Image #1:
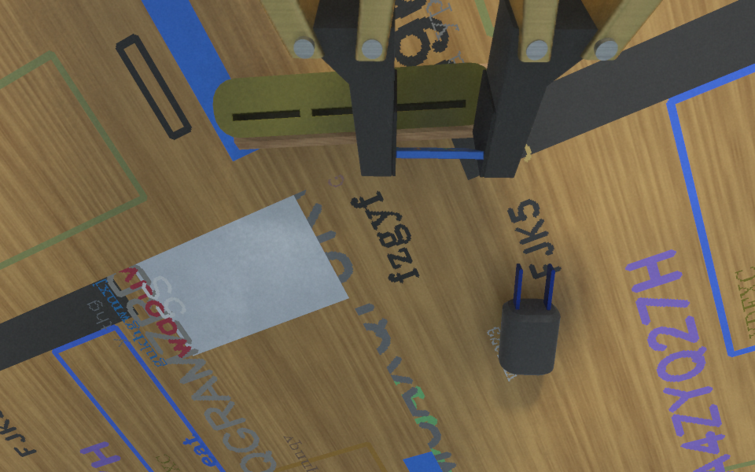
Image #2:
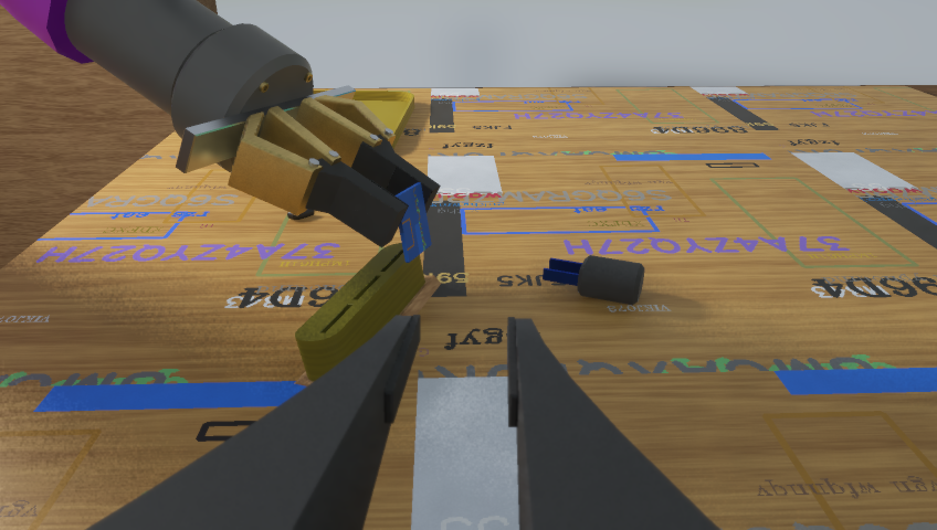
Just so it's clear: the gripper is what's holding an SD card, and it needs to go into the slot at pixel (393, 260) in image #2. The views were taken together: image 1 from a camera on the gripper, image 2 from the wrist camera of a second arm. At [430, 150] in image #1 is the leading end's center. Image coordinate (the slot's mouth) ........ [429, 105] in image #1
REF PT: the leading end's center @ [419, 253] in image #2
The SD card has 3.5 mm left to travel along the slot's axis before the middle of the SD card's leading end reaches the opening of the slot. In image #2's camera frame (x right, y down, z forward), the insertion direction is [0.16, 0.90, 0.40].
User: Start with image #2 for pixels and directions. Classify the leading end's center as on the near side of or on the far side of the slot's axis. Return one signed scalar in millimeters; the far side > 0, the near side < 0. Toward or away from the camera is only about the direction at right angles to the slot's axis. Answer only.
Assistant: -7
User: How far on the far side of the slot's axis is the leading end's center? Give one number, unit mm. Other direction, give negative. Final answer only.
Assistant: -7
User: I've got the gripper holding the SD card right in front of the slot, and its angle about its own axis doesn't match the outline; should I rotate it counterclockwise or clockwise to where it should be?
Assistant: Rotate it 3.6° counterclockwise.
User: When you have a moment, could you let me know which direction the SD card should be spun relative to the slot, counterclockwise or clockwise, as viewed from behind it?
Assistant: Counterclockwise
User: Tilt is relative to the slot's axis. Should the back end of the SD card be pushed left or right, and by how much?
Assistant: Left, 1.6°
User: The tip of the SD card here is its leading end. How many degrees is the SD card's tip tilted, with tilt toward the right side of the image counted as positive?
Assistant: -1.6°
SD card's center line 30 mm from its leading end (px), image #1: [439, 154]
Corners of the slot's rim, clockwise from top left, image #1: [393, 104], [465, 99], [466, 107], [393, 111]
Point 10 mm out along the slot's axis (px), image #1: [430, 104]
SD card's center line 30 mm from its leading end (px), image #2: [408, 193]
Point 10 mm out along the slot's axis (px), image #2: [388, 241]
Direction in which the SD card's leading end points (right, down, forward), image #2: [0.15, 0.93, 0.34]
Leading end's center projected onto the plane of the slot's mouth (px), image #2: [420, 260]
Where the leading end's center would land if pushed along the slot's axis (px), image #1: [430, 150]
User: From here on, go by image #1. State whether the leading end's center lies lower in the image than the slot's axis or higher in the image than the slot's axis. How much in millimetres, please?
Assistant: Lower, 15 mm
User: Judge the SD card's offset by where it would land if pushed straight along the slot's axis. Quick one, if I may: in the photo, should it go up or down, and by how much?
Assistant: Up, 15 mm
